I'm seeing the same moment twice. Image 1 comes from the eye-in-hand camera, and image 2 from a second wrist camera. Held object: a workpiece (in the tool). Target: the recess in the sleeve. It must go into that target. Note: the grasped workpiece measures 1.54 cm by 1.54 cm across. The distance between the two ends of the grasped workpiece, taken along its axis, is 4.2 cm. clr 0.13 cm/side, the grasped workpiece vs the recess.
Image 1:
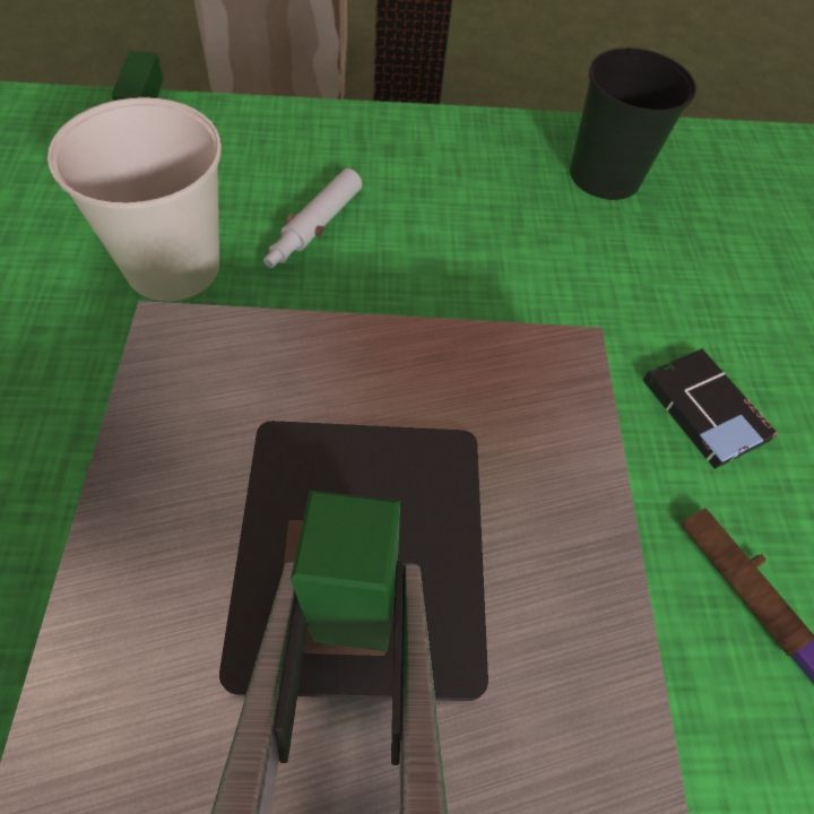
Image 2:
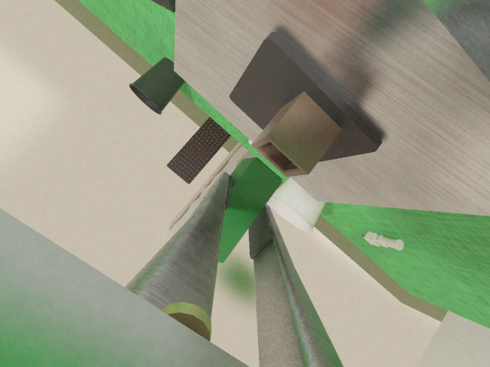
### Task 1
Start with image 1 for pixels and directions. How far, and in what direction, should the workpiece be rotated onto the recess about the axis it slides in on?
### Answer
5.9 degrees counterclockwise

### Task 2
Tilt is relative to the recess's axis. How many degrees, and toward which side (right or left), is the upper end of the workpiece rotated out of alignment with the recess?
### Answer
2.5° to the left

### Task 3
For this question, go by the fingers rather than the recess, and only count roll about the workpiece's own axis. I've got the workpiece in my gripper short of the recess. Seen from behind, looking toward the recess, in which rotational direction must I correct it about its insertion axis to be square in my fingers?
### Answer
Counter-clockwise

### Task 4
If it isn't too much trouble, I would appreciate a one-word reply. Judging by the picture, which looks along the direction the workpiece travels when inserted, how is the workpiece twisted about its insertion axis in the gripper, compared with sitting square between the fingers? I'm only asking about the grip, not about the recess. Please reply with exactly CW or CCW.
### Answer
CW

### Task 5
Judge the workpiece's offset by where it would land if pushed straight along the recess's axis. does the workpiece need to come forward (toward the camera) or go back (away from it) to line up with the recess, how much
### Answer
back, 12.4 mm

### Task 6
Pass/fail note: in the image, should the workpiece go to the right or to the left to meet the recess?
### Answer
To the left
